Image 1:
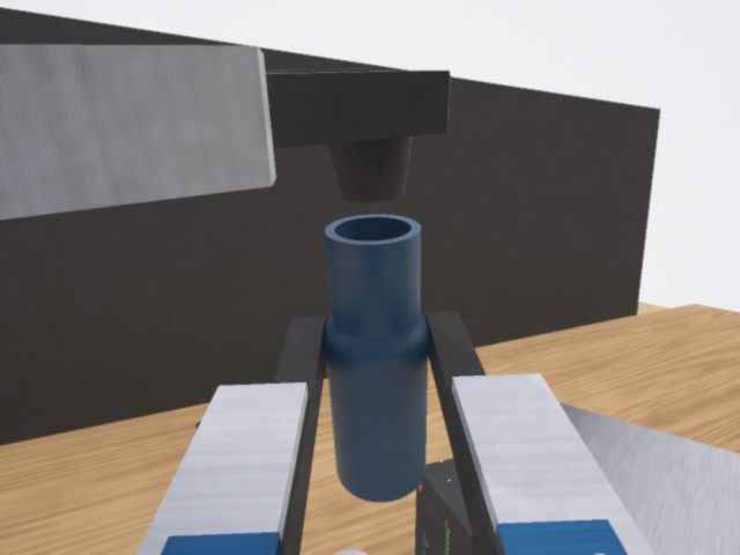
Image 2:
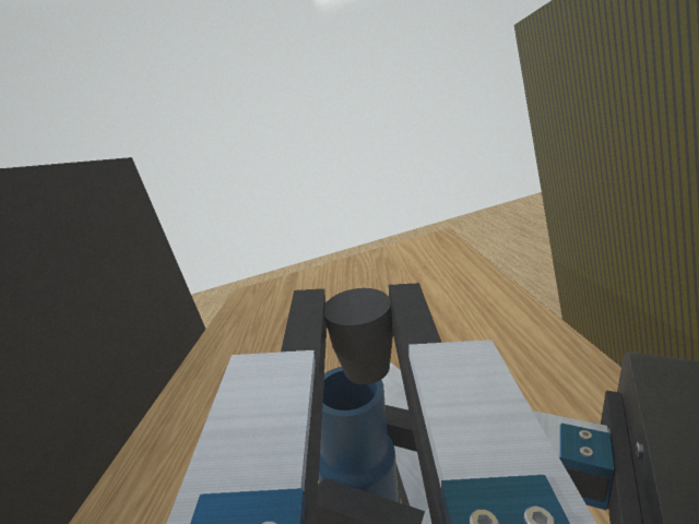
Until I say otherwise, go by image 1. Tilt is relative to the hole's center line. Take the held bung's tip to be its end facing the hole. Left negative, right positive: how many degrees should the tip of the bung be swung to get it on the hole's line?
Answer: -3°
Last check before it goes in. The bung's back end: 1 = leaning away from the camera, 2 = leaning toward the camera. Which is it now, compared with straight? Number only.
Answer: 1
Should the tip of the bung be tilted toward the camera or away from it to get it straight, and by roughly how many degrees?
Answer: Away from the camera, 3°
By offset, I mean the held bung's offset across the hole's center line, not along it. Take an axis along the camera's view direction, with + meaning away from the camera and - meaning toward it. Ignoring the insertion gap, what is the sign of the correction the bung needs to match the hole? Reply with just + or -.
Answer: +
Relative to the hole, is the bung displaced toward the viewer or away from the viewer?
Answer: Toward the viewer
